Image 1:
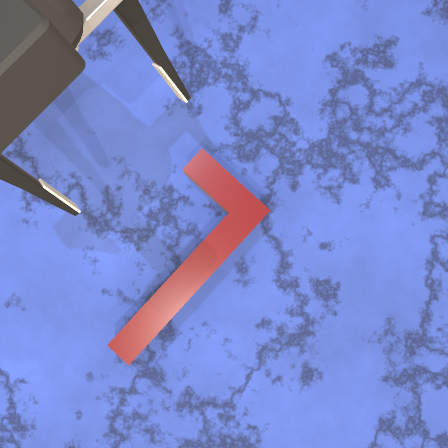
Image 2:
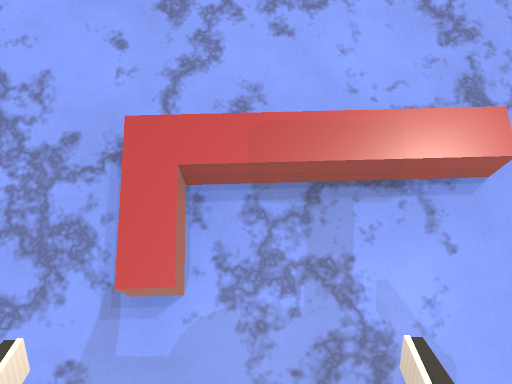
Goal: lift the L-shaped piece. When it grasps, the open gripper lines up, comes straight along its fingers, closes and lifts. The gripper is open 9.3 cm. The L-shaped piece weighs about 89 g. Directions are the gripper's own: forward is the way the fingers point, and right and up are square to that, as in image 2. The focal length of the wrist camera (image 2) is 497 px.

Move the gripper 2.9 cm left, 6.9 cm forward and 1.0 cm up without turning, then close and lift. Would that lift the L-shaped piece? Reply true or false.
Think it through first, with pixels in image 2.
Open fingertips: [23, 205] and [274, 204]
Their height above the table: 2.2 cm
Way in: clear.
The fingers overlap it by 0.6 cm from their tips.
Width at the pads: 2.0 cm
Once gripped, the pads press on it head-on.
Weight: about 89 g
Center of mass: [278, 166]
The pads can hold that.
Answer: true
